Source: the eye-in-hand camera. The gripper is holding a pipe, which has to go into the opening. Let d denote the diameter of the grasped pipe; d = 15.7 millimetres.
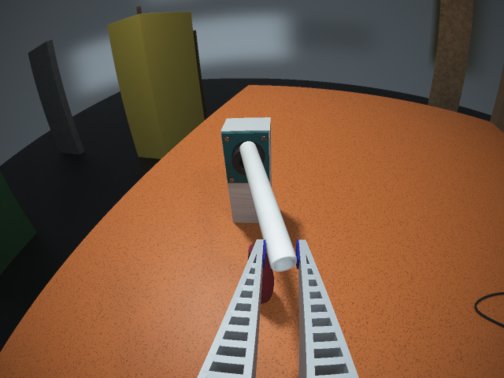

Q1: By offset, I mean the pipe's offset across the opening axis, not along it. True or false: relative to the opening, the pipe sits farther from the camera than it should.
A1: False
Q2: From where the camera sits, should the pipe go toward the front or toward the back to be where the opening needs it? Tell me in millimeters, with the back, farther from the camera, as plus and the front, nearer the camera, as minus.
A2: +22.2 mm
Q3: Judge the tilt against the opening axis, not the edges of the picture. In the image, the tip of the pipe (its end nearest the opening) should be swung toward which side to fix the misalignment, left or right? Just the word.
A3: right
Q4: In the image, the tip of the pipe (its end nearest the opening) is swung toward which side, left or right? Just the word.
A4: left
